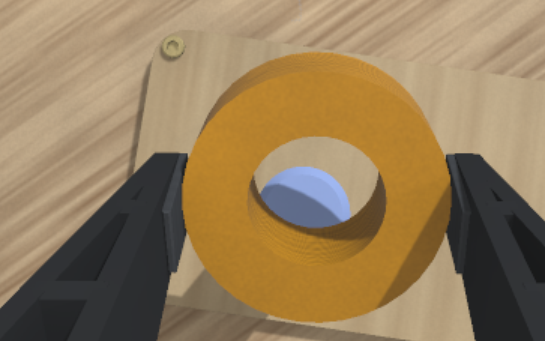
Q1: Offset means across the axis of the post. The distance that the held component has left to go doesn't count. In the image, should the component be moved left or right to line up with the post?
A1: Left
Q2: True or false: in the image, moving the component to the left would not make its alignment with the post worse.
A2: True
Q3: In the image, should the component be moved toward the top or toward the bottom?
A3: Bottom
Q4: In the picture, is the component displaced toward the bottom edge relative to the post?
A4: No
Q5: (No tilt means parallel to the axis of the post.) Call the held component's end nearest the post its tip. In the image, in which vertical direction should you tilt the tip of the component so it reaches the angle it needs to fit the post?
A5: Down
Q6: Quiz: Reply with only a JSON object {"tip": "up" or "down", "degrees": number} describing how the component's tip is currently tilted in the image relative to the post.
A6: {"tip": "up", "degrees": 20}
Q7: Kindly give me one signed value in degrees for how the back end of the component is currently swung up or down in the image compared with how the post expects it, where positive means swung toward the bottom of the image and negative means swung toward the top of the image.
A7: +20°
